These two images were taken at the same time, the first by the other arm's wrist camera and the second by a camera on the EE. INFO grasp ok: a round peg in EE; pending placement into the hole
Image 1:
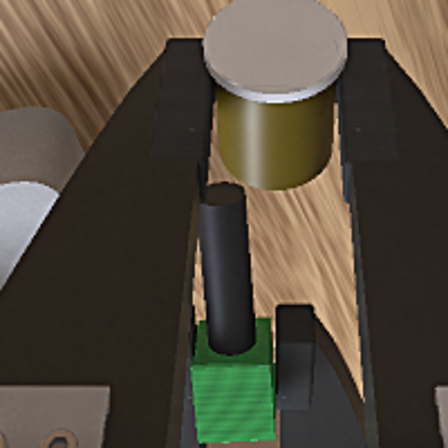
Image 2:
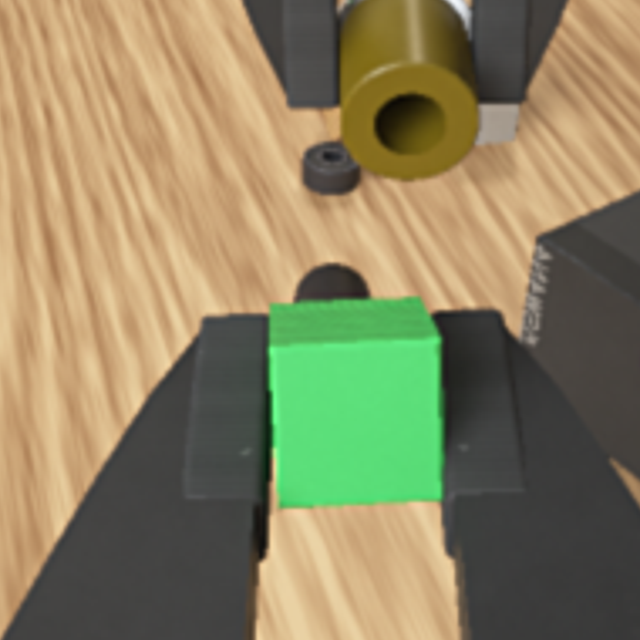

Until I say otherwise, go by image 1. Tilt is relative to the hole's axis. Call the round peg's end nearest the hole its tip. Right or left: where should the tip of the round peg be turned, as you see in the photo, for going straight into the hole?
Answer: right
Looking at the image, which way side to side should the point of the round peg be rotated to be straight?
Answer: Right
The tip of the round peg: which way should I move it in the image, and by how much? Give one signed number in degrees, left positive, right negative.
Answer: -1.9°
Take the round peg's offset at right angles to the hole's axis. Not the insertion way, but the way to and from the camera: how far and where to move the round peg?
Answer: 12 mm closer to the camera
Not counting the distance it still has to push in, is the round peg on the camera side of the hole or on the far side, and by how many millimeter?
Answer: On the far side, 12 mm.
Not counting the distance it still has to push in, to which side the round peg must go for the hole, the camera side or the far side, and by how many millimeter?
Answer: To the camera side, 12 mm.
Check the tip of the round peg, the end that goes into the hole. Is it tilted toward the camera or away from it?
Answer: Away from it
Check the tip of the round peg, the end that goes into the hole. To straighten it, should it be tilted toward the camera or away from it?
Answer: Toward the camera
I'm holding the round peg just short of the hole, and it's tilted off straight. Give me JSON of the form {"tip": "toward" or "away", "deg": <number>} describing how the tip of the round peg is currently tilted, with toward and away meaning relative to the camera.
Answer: {"tip": "away", "deg": 26.3}
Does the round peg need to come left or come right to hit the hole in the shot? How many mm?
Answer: Right, 12 mm
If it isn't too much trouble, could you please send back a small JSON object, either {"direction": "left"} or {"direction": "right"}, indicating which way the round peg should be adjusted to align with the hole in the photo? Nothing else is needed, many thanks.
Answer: {"direction": "right"}
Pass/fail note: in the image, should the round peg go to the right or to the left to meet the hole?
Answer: To the right
